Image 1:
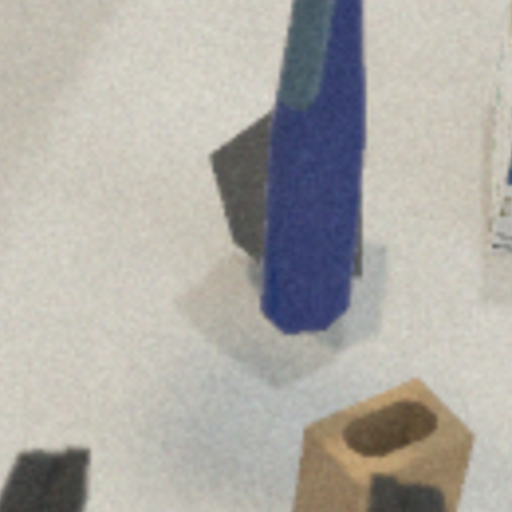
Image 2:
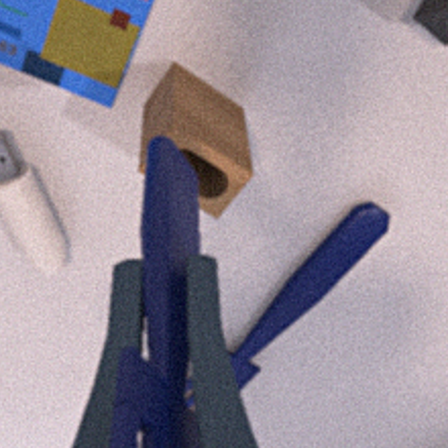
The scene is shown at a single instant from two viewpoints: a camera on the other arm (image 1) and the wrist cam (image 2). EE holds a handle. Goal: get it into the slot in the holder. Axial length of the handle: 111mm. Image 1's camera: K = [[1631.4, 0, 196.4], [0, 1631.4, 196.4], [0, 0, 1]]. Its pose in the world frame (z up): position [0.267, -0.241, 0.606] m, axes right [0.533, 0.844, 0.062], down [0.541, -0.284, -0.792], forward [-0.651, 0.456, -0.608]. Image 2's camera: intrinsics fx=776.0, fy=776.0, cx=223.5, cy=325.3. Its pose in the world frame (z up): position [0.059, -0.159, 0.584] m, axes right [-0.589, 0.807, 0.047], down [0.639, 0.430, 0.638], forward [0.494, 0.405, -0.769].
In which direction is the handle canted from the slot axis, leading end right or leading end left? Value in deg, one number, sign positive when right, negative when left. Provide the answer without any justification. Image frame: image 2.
0.3
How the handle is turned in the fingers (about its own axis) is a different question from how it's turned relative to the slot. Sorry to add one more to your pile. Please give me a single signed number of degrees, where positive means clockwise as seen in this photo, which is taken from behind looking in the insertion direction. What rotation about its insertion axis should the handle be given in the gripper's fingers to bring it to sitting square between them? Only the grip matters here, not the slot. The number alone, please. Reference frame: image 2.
29.3
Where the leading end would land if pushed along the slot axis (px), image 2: (173, 114)
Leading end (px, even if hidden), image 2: (173, 156)
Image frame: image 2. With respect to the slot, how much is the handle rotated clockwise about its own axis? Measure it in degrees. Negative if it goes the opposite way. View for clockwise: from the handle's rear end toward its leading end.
22.1
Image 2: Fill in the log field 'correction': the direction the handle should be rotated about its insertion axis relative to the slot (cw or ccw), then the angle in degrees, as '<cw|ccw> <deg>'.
ccw 22.1
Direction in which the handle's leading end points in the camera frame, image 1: [-0.02, 0.80, 0.60]
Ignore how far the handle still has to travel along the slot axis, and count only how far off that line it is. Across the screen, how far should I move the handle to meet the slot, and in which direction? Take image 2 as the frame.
5.1 mm to the right
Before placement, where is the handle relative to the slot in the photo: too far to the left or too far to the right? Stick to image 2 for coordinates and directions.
It's too far to the left.
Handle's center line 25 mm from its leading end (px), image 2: (171, 215)
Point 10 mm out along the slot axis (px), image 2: (197, 195)
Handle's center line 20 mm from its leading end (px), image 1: (311, 223)
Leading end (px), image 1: (303, 325)
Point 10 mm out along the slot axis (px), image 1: (399, 383)
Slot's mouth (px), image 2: (196, 174)
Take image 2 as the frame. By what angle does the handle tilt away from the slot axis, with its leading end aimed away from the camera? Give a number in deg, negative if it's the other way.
2.6
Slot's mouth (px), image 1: (390, 428)
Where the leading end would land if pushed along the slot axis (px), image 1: (291, 419)
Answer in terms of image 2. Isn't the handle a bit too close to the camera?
Yes
